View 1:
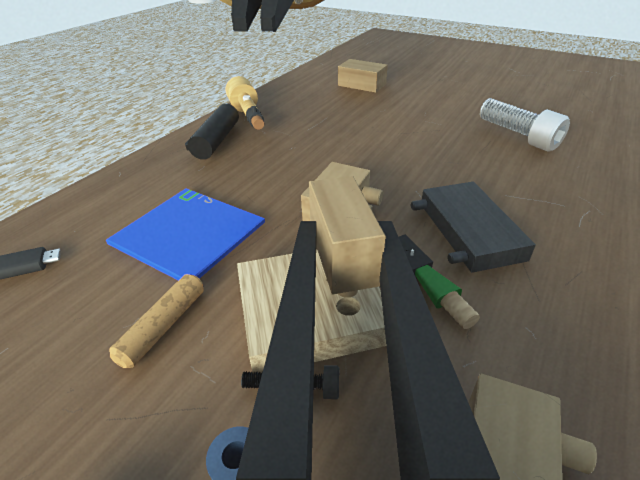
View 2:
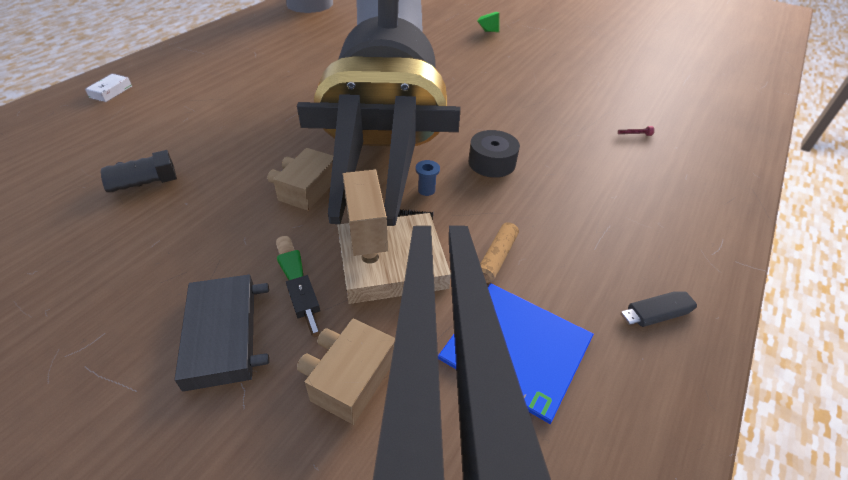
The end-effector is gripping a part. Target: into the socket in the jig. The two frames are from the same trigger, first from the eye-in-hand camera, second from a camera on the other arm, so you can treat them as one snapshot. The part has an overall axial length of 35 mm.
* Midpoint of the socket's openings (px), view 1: (342, 291)
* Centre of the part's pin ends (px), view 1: (341, 276)
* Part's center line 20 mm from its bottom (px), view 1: (342, 238)
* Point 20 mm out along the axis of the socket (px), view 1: (343, 256)
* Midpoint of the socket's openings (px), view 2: (368, 246)
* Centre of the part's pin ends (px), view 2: (367, 242)
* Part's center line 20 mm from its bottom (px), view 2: (365, 216)
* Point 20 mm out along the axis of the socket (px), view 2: (366, 221)
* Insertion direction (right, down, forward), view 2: [-0.02, 0.70, 0.72]
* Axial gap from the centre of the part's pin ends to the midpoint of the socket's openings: 6.2 mm
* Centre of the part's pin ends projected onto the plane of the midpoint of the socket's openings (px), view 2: (368, 250)
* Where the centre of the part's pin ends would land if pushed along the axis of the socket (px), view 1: (341, 286)
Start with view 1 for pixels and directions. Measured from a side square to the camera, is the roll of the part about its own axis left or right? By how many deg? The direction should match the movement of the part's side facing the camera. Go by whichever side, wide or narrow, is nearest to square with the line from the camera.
Right, 16 deg
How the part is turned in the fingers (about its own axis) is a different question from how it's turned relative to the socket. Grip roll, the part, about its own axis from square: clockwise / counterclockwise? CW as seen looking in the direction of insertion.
Counterclockwise
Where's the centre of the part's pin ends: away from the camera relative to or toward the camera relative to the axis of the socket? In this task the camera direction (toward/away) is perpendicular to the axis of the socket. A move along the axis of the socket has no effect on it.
Away
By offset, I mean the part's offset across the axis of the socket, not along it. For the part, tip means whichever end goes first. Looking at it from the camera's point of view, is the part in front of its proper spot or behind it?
behind
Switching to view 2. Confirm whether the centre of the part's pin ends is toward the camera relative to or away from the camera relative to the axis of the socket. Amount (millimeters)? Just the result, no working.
Toward, 2.9 mm
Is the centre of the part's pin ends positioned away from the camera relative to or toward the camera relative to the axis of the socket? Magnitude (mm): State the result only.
Toward, 2.9 mm
